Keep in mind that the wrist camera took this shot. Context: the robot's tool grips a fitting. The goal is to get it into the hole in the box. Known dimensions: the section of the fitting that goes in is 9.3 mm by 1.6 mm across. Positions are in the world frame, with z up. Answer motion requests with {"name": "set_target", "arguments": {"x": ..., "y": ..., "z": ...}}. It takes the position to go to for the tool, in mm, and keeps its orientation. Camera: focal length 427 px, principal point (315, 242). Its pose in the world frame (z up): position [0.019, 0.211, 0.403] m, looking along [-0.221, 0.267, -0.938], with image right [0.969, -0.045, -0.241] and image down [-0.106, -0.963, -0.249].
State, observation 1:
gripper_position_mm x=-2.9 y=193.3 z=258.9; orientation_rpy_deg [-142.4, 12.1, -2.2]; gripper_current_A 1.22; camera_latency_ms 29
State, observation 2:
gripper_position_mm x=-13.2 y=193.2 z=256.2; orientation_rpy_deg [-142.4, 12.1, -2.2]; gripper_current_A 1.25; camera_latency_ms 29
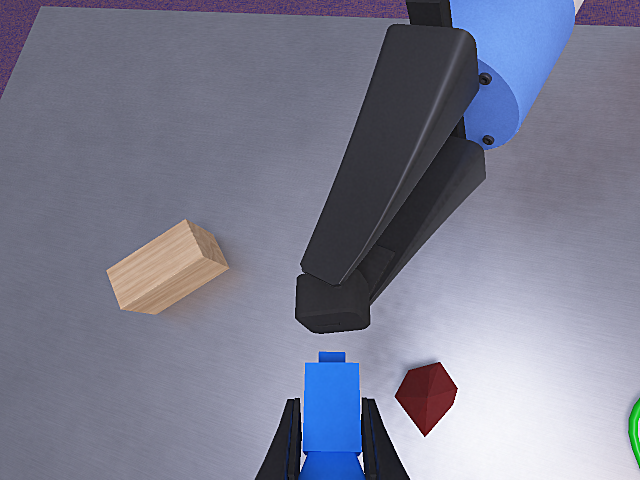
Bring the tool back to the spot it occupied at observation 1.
{"name": "set_target", "arguments": {"x": -2.9, "y": 193.3, "z": 258.9}}

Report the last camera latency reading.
29 ms

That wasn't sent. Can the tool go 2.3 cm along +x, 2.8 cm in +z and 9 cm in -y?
{"name": "set_target", "arguments": {"x": 9.8, "y": 103.2, "z": 284.2}}
